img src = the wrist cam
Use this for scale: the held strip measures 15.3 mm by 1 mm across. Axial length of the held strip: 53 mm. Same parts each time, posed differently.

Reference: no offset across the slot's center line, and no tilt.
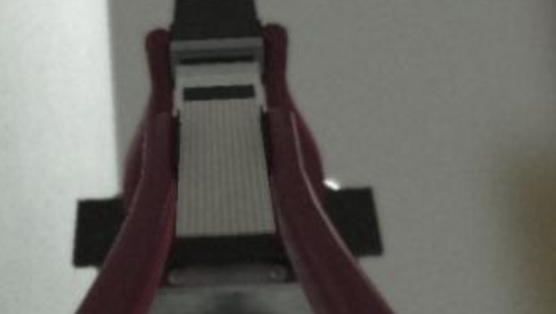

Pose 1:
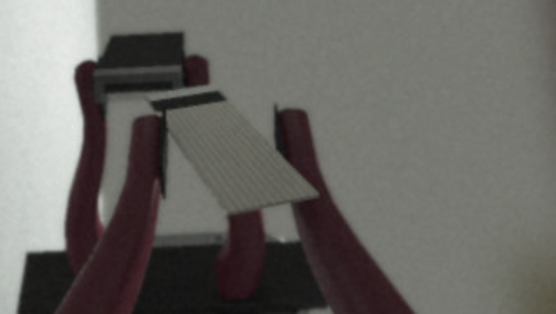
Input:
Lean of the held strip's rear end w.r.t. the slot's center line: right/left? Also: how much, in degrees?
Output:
17° right
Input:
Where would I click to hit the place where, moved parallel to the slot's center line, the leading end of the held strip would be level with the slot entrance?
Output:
[181, 67]

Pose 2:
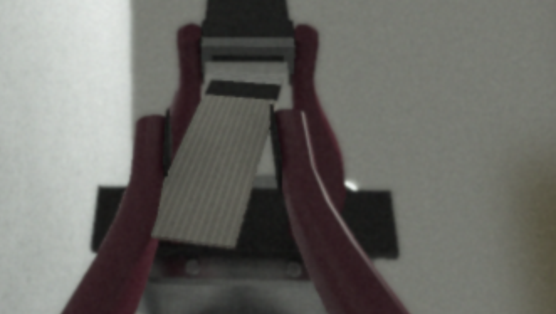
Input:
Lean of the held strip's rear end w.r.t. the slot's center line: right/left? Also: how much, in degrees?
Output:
12° left
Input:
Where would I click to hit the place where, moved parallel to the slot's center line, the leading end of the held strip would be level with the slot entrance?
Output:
[248, 52]

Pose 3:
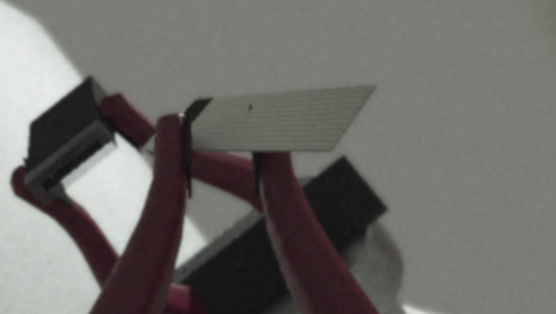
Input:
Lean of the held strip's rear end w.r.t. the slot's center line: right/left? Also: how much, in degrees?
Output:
30° right
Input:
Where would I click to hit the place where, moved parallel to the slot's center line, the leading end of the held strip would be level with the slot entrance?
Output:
[160, 111]

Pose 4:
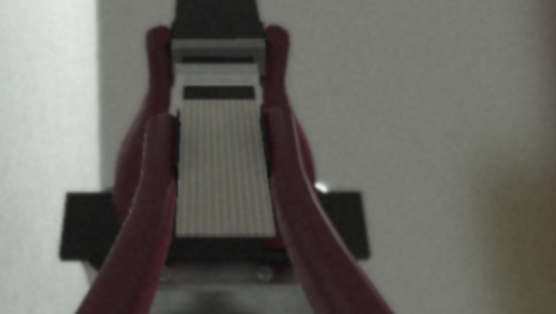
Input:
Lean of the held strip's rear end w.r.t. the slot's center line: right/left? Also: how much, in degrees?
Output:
0°
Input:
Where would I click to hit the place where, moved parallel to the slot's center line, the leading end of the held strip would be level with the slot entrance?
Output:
[217, 62]

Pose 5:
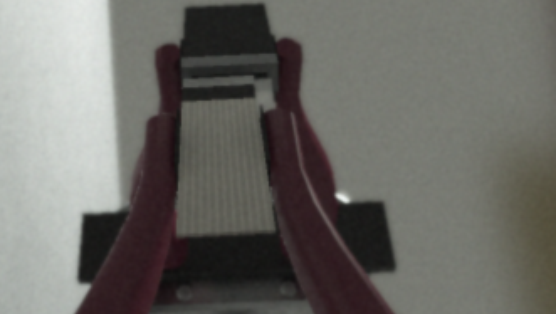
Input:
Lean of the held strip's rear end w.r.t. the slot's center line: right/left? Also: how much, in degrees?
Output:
0°
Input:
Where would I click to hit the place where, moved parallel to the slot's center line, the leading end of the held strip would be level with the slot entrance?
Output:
[217, 75]

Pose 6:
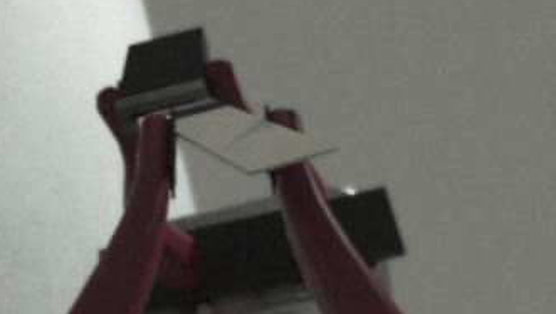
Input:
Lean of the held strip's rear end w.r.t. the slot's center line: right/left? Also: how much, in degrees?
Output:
20° right
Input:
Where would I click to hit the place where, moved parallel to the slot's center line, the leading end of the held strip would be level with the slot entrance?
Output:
[179, 92]

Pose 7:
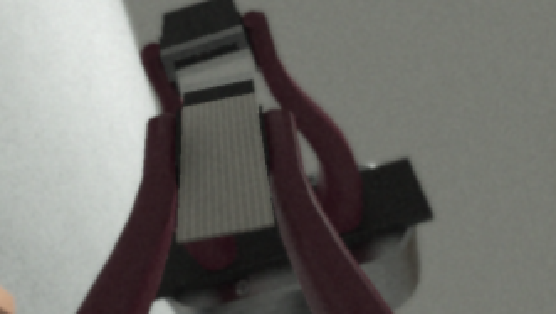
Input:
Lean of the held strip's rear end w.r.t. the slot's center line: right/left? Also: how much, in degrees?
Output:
3° left
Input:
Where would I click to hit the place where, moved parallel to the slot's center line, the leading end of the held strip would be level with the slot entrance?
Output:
[213, 47]
